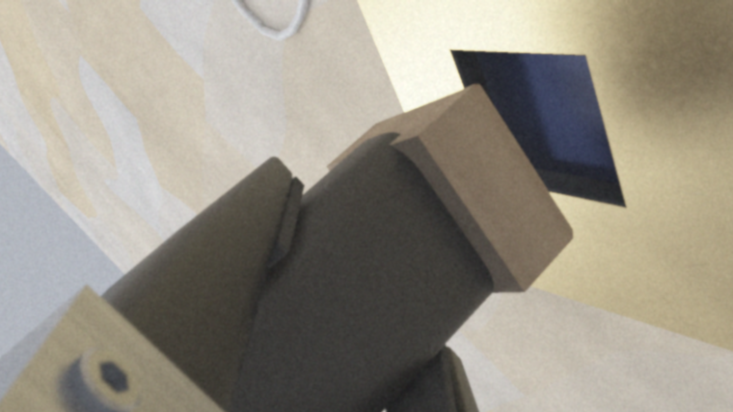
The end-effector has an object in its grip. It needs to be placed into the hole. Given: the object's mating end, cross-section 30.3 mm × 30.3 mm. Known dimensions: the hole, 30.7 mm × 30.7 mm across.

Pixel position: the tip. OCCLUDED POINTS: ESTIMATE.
(473, 172)
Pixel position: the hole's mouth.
(535, 126)
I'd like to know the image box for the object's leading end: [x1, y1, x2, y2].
[385, 84, 573, 241]
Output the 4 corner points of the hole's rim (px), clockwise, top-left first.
(451, 51), (583, 57), (623, 205), (498, 179)
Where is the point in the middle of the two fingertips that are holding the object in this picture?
(346, 281)
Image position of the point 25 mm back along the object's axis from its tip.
(380, 262)
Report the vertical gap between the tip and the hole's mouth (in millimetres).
18.5
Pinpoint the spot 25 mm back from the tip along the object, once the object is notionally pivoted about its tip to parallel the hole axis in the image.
(376, 261)
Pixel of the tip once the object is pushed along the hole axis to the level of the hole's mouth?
(537, 113)
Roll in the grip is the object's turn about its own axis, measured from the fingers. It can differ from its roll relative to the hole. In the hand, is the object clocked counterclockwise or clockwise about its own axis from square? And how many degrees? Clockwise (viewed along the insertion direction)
1° clockwise
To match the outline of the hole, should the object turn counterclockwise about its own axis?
No
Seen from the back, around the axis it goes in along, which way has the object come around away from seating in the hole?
Counterclockwise
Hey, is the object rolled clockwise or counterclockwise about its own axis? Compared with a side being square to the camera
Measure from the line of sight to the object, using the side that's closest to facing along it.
Clockwise
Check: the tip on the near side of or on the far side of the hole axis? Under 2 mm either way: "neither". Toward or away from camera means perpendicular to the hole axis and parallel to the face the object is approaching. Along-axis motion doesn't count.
Near side
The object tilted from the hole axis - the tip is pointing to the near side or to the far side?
Far side
